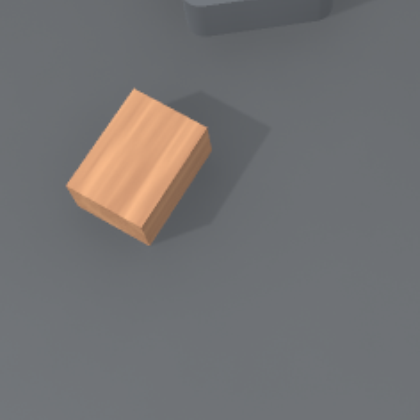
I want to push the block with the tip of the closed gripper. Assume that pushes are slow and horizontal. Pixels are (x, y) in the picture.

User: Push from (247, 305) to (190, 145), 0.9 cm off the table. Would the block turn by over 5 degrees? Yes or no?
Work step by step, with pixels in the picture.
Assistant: In the picture, it goes mostly up.
The center of mass is at (141, 167).
The push's line passes right of the center of mass.
Pushing up, right of the center of mass, turns it counterclockwise.
Answer: Yes
